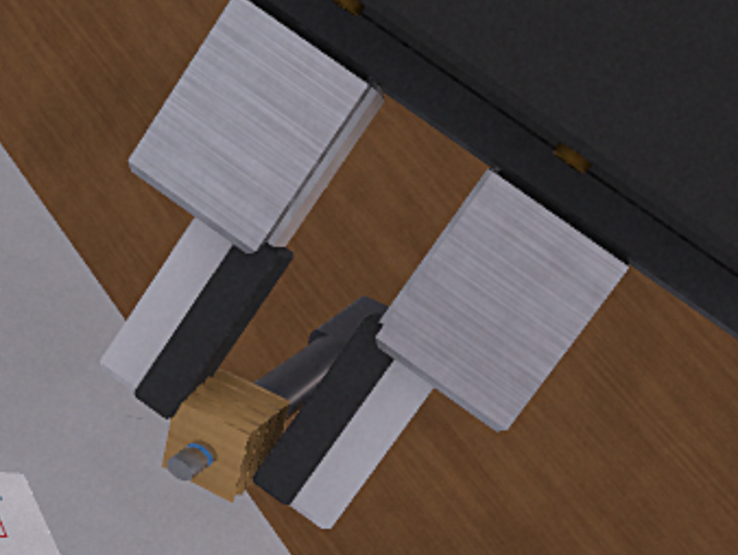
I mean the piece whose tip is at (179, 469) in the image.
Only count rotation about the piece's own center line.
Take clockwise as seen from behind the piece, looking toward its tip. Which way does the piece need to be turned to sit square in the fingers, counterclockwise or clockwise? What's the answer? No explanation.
Counterclockwise
